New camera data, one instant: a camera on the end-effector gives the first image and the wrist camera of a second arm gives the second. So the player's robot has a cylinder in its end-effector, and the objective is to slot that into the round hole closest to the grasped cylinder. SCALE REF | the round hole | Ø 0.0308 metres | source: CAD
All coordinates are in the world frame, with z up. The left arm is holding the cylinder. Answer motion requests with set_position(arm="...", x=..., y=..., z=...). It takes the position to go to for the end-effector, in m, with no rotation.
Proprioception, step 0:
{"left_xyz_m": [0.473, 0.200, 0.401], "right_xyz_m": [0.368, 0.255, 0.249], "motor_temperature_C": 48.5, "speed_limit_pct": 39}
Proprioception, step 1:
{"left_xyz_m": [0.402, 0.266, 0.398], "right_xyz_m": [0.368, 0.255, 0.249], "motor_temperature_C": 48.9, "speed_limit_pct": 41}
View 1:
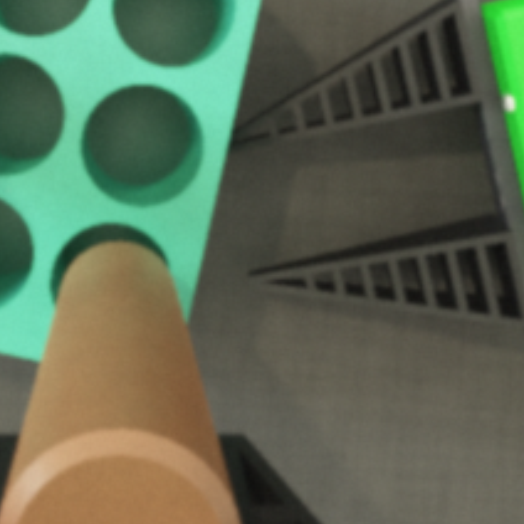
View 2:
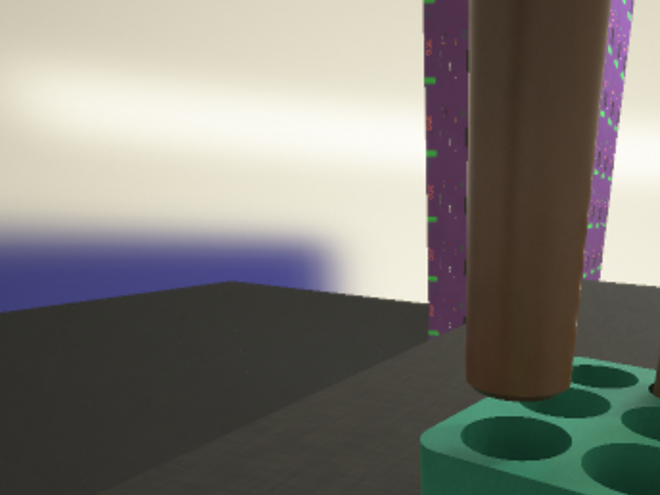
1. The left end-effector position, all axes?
[0.402, 0.266, 0.398]

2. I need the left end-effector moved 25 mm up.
set_position(arm="left", x=0.402, y=0.266, z=0.423)
